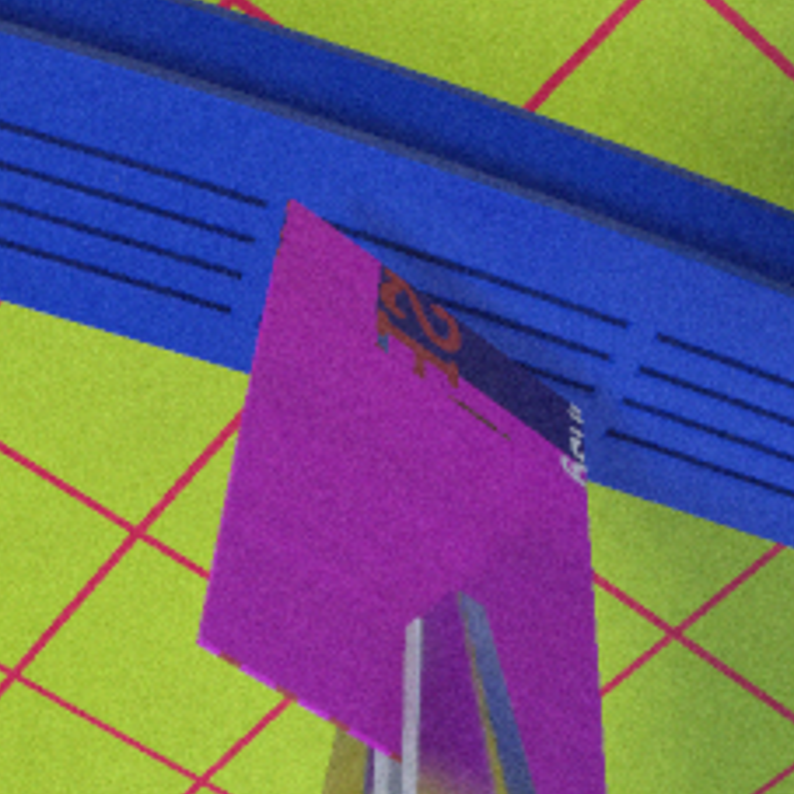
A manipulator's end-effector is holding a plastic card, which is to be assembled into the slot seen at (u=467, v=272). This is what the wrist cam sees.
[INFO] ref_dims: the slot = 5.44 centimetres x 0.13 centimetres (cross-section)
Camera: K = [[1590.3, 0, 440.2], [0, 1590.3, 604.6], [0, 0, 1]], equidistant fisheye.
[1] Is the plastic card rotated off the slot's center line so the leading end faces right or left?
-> Right
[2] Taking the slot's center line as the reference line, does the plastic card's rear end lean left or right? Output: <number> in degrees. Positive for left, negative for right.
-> 2
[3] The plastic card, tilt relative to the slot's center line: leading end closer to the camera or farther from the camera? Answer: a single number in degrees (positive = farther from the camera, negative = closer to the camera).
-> -3
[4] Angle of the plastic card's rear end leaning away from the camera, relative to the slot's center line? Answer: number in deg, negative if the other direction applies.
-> 3
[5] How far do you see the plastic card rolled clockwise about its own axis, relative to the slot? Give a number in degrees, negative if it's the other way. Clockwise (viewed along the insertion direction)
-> 20
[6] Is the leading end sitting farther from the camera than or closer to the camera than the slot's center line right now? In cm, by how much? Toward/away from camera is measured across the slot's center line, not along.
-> 0.53 cm closer
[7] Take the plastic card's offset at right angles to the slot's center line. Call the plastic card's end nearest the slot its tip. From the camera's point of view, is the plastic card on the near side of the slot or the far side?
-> The near side.
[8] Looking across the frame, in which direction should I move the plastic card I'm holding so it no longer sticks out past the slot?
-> To the right.
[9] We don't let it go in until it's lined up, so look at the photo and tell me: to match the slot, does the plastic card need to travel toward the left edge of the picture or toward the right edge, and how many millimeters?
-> Toward the right edge, 4.1 mm
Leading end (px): (440, 309)
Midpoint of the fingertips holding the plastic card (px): (412, 642)
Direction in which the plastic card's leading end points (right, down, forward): [0.03, -0.68, 0.73]
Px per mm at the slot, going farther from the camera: 5.7
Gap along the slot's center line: 2.11 cm
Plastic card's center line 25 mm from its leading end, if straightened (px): (440, 403)
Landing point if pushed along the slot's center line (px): (440, 242)
